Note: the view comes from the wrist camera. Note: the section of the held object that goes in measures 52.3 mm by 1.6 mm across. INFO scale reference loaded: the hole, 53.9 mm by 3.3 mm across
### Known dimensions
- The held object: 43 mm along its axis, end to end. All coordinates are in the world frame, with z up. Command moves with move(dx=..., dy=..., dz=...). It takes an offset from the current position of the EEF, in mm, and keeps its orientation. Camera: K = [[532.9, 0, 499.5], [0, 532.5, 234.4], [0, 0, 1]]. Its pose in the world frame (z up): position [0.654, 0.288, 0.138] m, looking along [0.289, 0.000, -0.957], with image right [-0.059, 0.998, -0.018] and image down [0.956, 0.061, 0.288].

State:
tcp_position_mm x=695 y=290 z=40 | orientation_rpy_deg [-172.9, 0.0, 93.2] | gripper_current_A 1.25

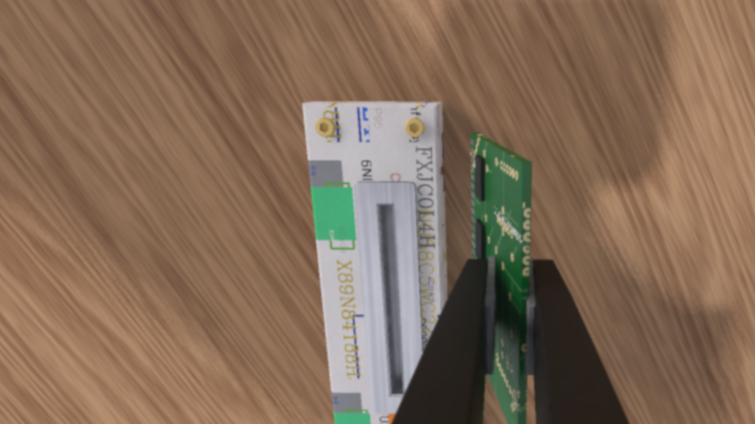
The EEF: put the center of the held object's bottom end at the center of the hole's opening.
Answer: move(dx=21, dy=-21, dz=-5)

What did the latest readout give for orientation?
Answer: [-172.9, 0.0, 93.2]
